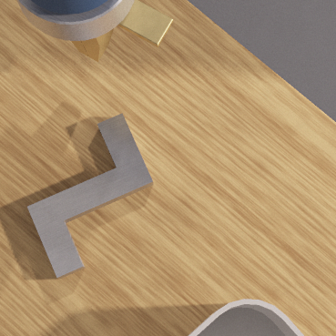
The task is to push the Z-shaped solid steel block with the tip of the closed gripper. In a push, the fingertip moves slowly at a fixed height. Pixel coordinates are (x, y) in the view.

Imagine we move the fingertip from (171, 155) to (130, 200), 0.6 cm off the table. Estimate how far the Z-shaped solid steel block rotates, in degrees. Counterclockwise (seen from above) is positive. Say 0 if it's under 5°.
-13
